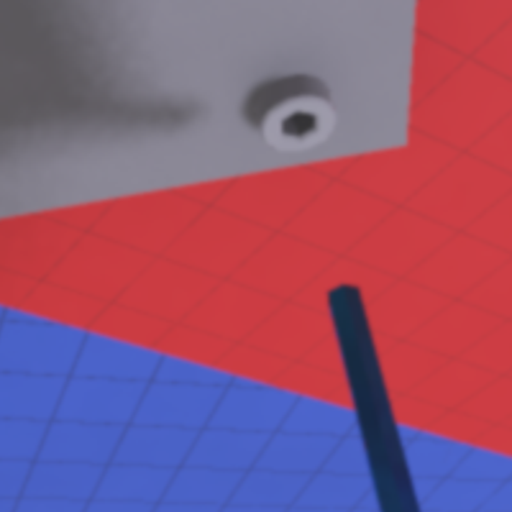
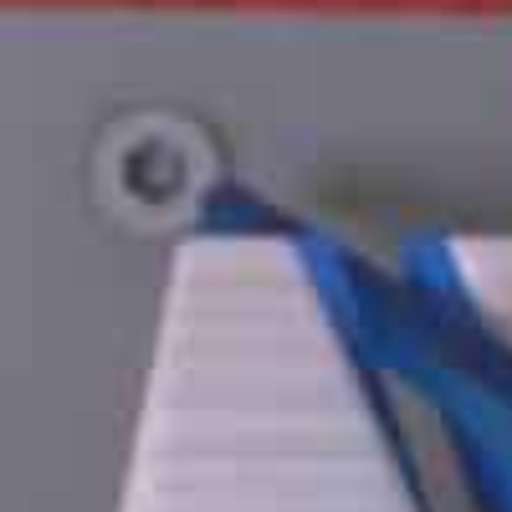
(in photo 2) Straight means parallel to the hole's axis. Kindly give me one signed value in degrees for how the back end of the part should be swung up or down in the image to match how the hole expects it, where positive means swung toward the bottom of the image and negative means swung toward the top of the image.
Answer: -2°
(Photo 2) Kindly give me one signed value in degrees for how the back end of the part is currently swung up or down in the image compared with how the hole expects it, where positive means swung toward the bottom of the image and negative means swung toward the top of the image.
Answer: +2°
